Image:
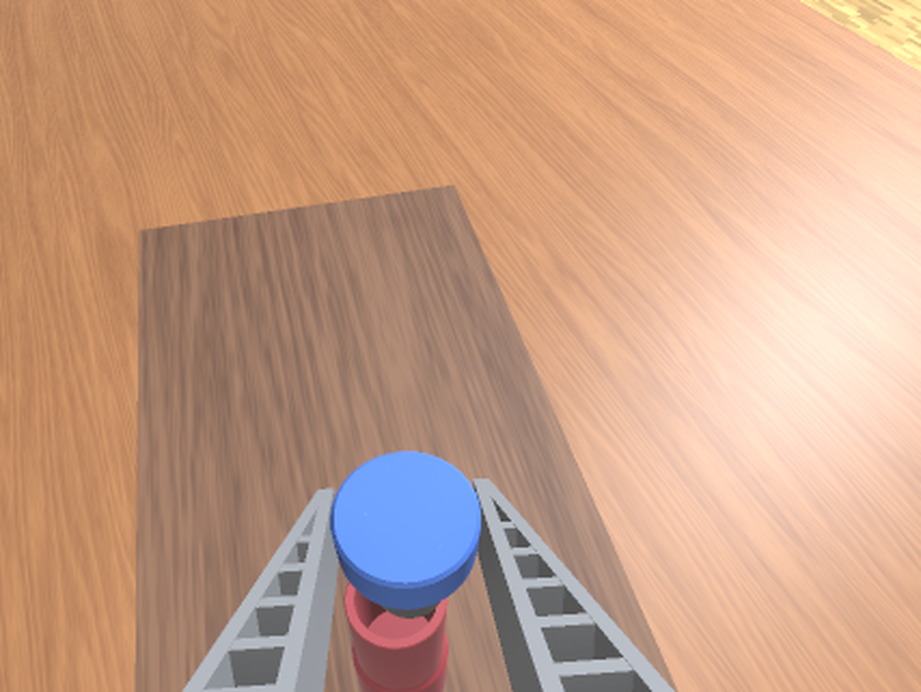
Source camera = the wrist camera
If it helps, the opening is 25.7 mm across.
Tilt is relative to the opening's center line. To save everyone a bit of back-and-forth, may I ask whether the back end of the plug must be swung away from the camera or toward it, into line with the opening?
Away

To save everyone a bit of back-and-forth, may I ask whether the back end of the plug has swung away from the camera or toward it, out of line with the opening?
Toward

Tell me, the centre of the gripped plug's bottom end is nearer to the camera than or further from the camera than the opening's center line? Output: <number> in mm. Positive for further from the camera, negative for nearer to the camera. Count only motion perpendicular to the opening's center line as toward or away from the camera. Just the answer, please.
-1.7

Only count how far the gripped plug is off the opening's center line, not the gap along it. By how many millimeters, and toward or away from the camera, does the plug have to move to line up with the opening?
1.7 mm away from the camera.

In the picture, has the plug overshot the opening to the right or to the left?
It has overshot to the right.

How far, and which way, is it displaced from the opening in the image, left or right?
4.5 mm right
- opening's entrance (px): (395, 597)
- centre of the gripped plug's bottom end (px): (409, 582)
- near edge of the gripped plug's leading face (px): (412, 618)
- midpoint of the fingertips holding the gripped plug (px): (405, 515)
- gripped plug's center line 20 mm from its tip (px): (408, 555)
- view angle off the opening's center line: 22 deg
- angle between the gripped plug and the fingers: 52 deg
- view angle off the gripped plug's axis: 20 deg
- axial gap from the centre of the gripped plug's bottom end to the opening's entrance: 14.9 mm
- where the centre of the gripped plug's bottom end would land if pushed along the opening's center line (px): (410, 601)
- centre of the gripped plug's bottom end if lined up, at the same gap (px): (394, 578)
